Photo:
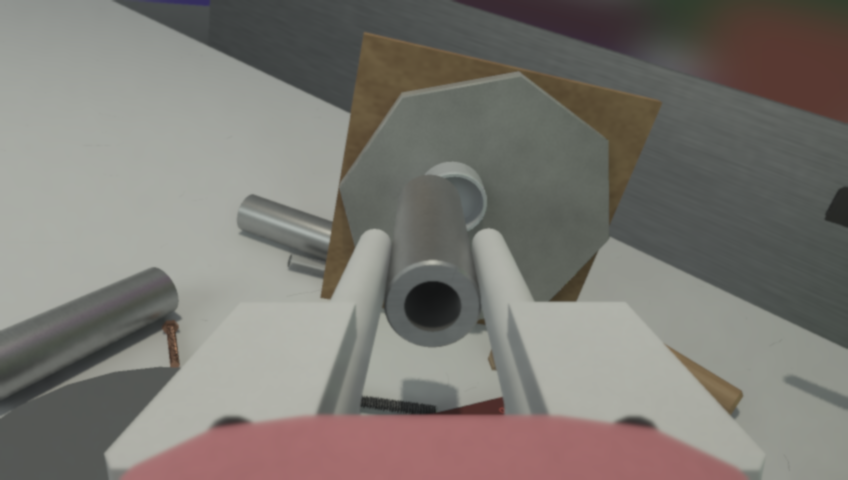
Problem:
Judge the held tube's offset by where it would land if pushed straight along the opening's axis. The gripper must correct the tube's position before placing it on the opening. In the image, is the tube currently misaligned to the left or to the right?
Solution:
To the left

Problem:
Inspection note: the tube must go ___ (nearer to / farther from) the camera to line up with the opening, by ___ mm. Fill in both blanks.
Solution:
Farther from, 23.1 mm

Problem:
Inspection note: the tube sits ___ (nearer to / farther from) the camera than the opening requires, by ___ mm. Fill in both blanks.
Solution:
Nearer to, 23.1 mm

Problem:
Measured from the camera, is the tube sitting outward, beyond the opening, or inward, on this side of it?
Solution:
Inward

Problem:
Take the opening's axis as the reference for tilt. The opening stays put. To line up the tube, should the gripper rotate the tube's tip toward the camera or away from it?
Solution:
Rotate the tip 8° toward the camera.

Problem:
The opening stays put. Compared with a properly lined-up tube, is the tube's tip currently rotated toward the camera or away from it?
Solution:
The tip is rotated 8° away from the camera.
